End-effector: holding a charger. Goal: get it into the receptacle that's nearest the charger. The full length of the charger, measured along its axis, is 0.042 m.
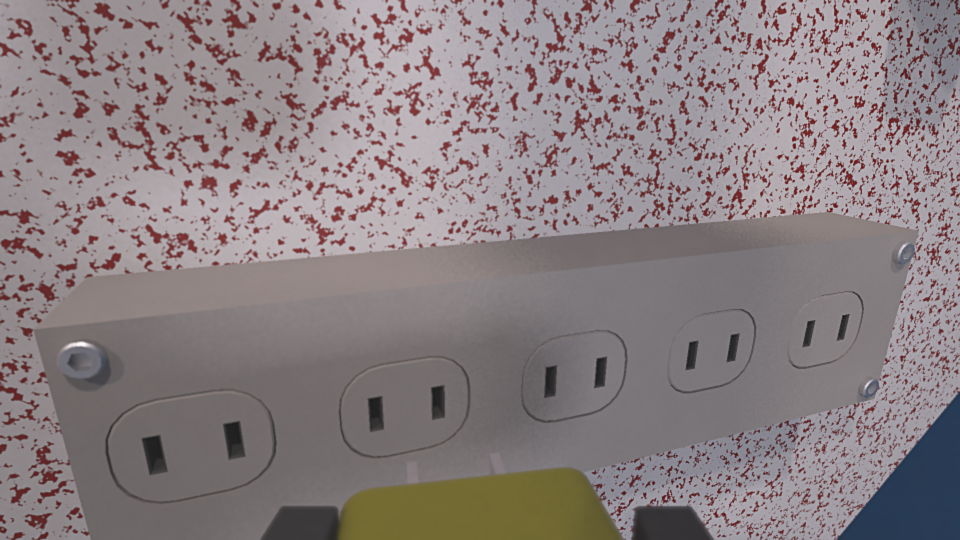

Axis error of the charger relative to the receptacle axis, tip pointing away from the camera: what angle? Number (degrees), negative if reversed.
7.9
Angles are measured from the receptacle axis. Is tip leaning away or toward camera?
away
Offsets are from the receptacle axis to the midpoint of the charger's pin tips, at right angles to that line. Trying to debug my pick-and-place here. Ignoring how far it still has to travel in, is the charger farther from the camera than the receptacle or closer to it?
Closer
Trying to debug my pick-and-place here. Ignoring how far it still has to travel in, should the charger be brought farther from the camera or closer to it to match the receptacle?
Farther
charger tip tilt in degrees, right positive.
8.8
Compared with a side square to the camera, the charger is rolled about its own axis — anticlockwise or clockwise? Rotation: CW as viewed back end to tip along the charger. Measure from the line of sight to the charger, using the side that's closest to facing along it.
clockwise
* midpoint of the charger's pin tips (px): [453, 474]
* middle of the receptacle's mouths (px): [407, 408]
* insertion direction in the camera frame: [-0.34, -0.29, 0.89]
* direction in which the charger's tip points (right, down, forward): [-0.16, -0.23, 0.96]
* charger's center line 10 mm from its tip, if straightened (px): [475, 518]
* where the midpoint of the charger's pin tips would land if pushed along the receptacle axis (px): [413, 391]
